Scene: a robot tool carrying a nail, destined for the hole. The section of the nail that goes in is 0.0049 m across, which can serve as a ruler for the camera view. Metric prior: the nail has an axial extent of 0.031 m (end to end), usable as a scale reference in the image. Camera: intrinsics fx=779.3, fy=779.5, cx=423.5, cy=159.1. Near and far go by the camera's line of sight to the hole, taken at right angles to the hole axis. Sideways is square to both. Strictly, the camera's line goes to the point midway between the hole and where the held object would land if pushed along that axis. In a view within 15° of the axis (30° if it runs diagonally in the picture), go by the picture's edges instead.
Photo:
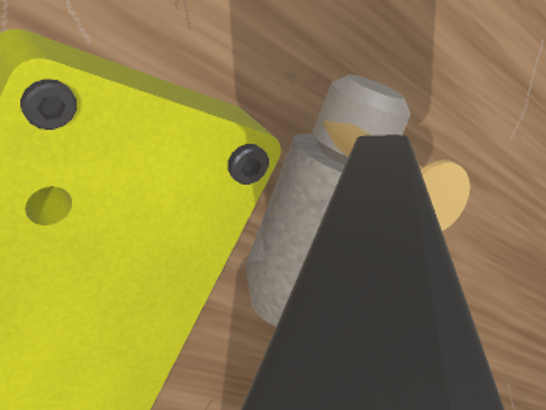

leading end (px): (324, 122)
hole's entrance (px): (49, 206)
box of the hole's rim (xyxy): [25, 186, 72, 225]
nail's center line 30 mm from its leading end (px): (433, 195)
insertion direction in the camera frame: [-0.60, -0.42, 0.68]
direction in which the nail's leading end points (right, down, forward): [-0.59, -0.37, 0.71]
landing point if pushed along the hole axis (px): (320, 119)

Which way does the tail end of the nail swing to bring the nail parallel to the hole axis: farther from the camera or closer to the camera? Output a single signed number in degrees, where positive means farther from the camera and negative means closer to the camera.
3

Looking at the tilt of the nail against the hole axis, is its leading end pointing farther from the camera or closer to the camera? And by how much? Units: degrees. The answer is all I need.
farther, 3°

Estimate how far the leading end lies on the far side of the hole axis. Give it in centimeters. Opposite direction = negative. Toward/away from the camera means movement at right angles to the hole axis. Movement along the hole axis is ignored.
2.07

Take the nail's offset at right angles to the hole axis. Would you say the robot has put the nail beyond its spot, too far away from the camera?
Yes
